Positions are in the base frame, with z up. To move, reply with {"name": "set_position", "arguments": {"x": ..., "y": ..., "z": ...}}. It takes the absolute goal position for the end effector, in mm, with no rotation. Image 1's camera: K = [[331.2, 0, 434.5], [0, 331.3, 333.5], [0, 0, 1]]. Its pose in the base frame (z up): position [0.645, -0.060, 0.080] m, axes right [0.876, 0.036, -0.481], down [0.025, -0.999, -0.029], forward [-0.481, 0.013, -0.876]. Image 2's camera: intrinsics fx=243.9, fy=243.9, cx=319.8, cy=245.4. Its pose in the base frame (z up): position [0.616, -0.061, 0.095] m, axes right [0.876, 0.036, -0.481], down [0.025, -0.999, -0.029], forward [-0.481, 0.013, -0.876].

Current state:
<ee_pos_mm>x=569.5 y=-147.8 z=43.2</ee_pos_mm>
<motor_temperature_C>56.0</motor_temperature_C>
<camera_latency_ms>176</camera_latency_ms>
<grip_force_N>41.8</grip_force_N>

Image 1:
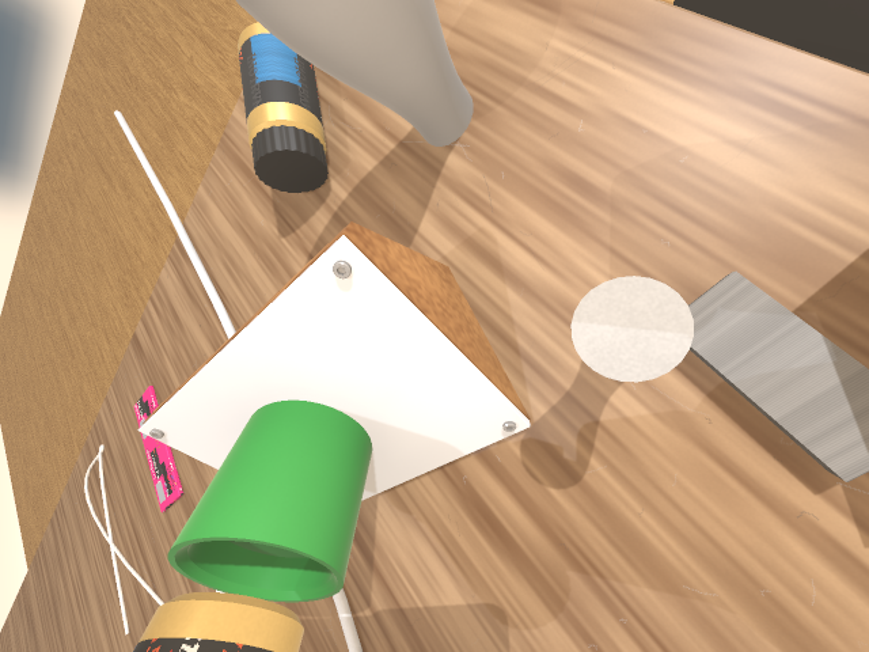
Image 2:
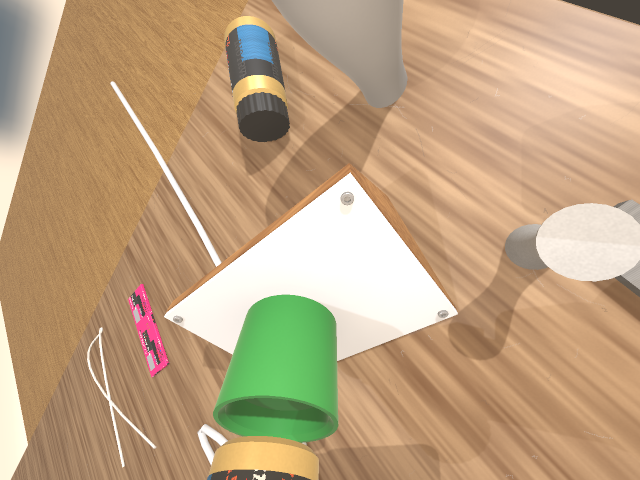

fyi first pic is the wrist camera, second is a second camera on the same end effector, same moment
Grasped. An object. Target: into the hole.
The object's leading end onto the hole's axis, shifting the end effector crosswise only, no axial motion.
{"name": "set_position", "arguments": {"x": 569.5, "y": -149.6, "z": 41.7}}
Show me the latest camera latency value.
176 ms
